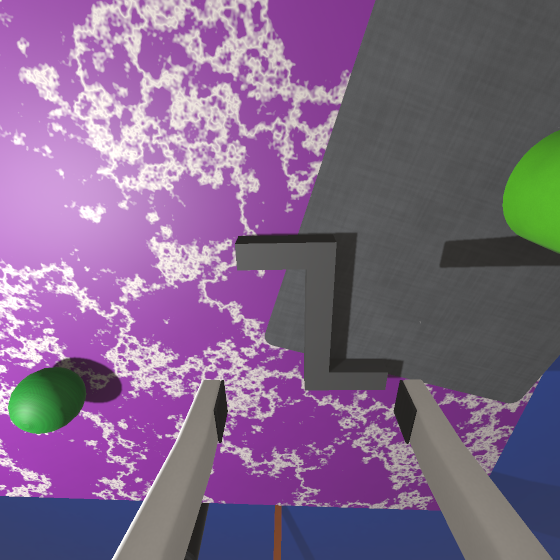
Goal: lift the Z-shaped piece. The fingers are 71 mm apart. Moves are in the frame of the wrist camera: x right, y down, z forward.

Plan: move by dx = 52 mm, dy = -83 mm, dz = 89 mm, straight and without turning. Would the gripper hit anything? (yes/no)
no

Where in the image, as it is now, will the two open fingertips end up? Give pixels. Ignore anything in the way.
(321, 231) and (422, 230)

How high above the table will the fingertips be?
28 mm

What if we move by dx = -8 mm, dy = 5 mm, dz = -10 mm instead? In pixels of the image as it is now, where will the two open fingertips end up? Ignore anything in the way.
(199, 419) and (384, 419)
